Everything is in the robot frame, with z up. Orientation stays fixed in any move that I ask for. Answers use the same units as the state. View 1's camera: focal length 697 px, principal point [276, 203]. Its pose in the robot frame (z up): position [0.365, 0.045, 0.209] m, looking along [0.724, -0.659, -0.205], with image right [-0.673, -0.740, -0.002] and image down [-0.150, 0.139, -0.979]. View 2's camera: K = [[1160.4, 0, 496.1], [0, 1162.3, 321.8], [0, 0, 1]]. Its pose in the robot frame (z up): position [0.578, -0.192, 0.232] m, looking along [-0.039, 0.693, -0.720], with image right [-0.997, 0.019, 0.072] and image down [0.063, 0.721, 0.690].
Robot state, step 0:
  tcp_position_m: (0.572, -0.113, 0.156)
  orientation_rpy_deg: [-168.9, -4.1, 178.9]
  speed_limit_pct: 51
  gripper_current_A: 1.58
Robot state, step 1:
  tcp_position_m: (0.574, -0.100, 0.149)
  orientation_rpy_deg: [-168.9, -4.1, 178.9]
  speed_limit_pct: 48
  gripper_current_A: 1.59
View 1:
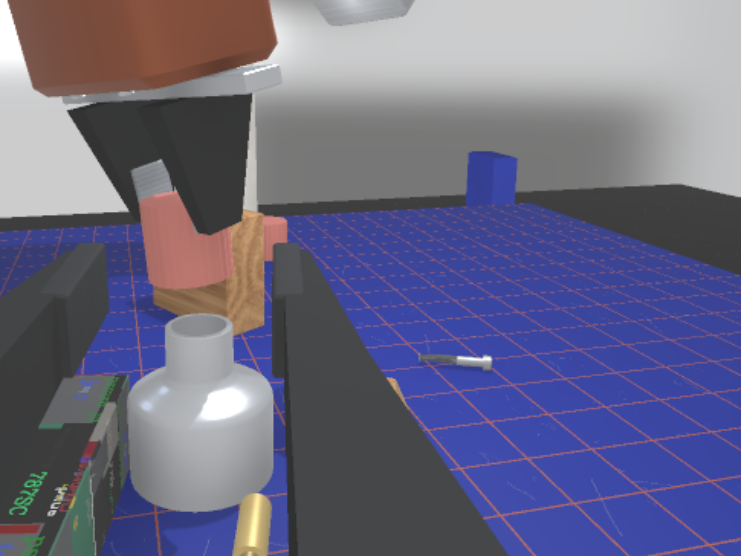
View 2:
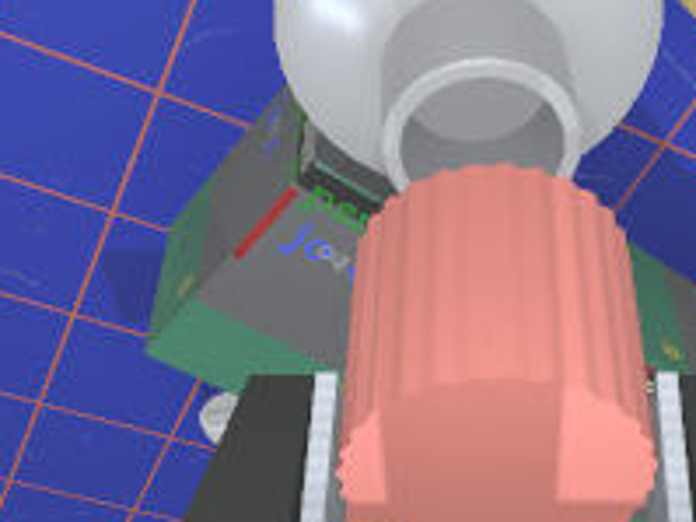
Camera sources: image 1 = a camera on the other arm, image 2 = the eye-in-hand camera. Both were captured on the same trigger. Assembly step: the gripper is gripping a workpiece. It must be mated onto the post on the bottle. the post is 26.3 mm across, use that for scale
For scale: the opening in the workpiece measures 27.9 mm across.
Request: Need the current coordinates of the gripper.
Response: (0.574, -0.100, 0.149)

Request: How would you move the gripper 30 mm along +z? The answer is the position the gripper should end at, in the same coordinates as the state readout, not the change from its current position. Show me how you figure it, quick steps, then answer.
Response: Now at (0.574, -0.100, 0.149)
Move by (0.000, 0.000, 0.030)
x: 0.574 + 0.000 = 0.574
y: -0.100 + 0.000 = -0.100
z: 0.149 + 0.030 = 0.179
Final answer: (0.574, -0.100, 0.179)

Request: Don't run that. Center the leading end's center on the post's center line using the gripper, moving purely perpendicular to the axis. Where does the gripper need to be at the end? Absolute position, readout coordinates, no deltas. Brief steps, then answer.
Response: Now at (0.574, -0.100, 0.149)
Move by (0.000, -0.002, 0.000)
x: 0.574 + 0.000 = 0.574
y: -0.100 - 0.002 = -0.102
z: 0.149 + 0.000 = 0.149
Final answer: (0.574, -0.102, 0.149)

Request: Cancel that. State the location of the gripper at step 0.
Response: (0.572, -0.113, 0.156)
